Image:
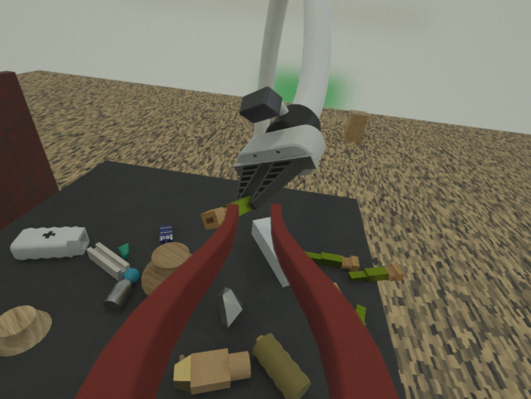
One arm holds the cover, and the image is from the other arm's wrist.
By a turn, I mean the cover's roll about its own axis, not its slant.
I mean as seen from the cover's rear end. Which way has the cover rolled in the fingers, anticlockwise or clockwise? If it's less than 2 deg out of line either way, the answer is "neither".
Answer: Clockwise
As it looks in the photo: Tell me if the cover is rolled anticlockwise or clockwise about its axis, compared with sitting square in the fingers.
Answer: Anticlockwise
